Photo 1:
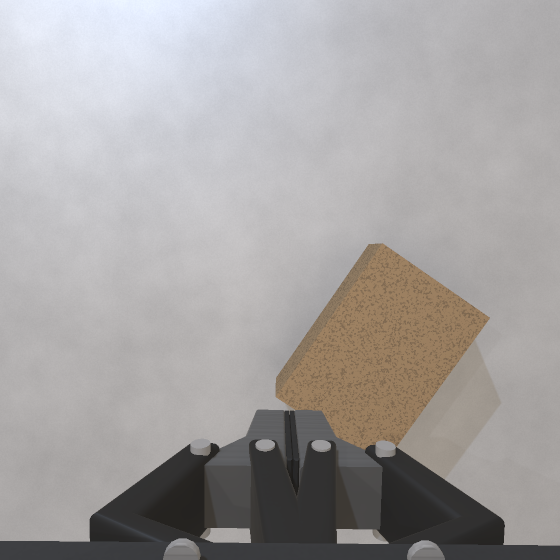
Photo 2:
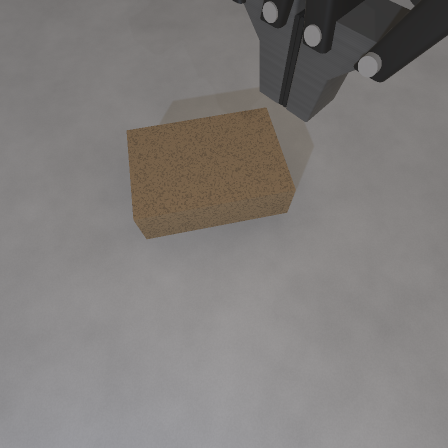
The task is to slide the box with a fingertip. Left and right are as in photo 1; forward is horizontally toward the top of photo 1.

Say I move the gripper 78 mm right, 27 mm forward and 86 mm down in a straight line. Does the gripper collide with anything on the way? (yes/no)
yes
